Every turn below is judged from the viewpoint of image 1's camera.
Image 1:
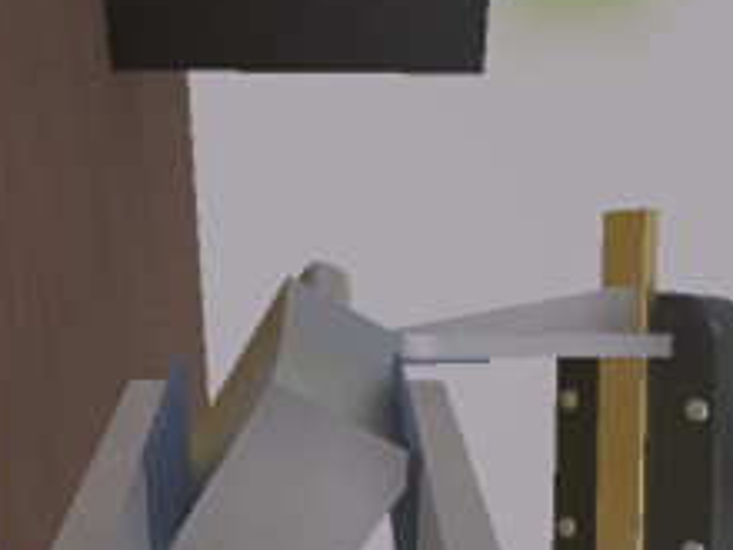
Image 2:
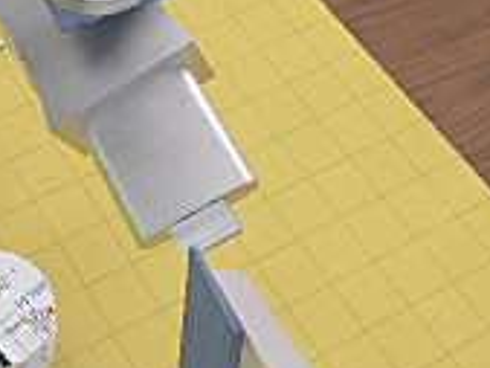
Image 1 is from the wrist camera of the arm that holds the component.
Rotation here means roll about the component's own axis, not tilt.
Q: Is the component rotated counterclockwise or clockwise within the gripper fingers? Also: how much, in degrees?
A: 29.7° clockwise
